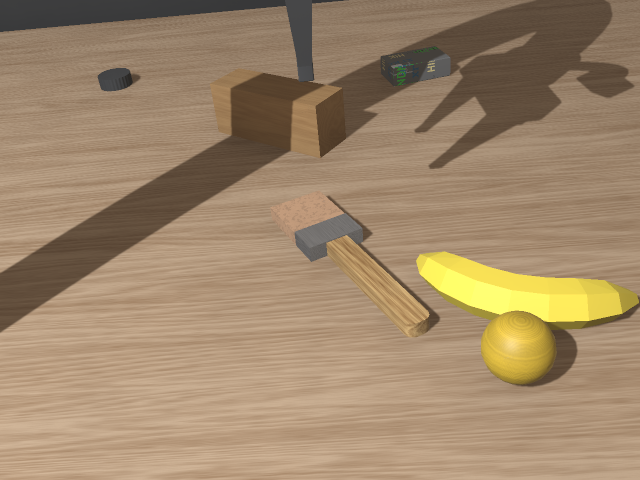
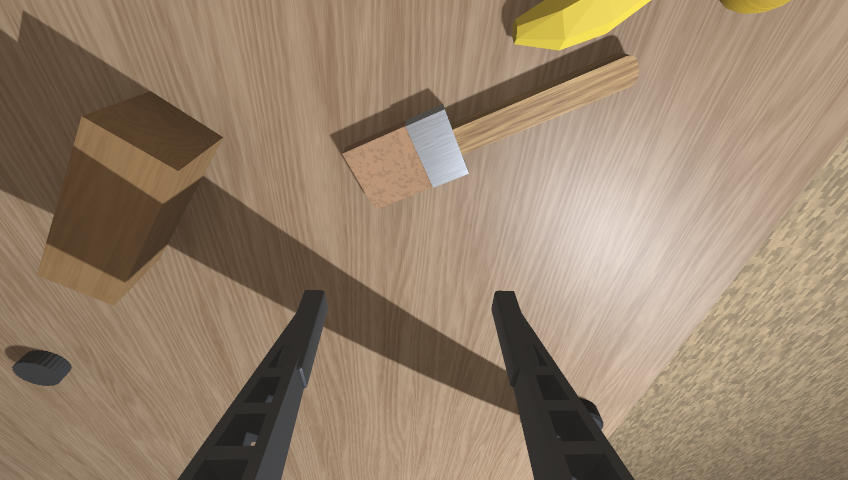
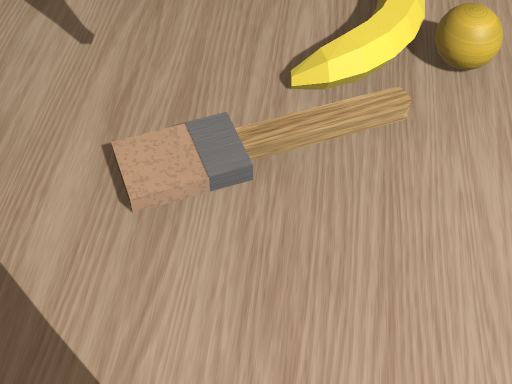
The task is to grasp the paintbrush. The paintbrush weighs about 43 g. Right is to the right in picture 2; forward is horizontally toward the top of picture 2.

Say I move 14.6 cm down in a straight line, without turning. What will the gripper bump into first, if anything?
The paintbrush
